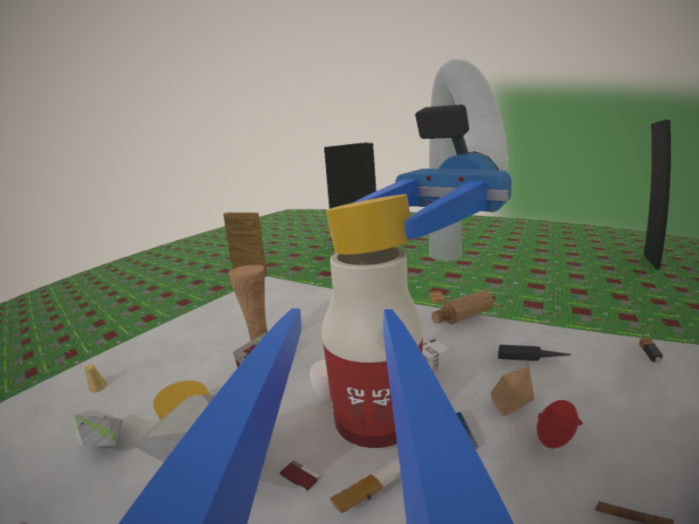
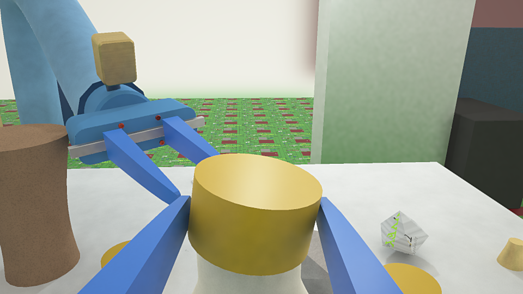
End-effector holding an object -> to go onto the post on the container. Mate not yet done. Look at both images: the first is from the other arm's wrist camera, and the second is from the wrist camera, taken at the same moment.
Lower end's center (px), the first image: (374, 243)
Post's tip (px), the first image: (368, 255)
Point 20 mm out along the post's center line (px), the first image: (366, 224)
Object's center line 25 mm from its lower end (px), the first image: (367, 206)
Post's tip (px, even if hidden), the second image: (249, 235)
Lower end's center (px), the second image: (248, 234)
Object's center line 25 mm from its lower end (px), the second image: (258, 183)
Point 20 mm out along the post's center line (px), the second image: (249, 196)
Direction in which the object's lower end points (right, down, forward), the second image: [-0.16, 0.93, 0.32]
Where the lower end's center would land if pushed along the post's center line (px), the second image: (249, 245)
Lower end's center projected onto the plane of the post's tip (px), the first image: (374, 251)

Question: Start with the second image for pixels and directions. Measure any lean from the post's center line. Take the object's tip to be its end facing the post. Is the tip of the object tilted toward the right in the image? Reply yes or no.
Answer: no

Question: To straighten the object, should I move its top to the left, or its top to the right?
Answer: Top to the left

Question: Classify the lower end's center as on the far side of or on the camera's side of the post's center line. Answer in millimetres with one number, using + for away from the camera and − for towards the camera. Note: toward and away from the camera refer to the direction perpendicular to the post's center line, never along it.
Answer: -8.1

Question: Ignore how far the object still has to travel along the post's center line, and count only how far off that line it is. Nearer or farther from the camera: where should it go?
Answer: farther
